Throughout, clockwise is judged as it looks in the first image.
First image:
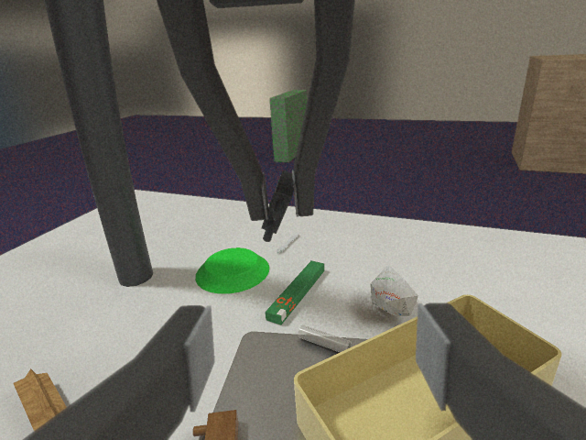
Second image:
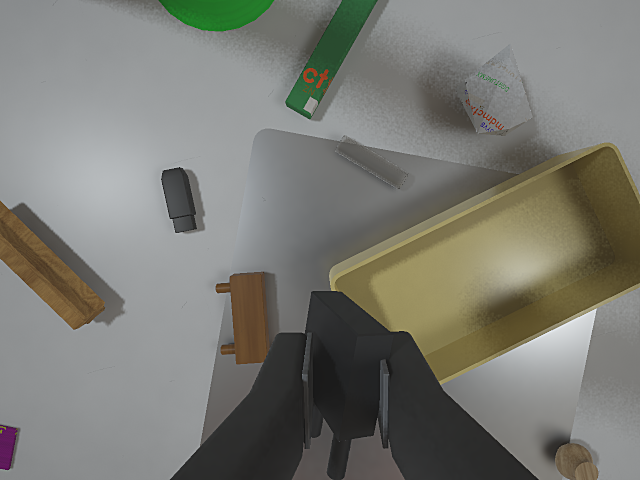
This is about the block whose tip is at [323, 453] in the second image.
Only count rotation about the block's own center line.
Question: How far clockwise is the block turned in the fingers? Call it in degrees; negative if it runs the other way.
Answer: +24
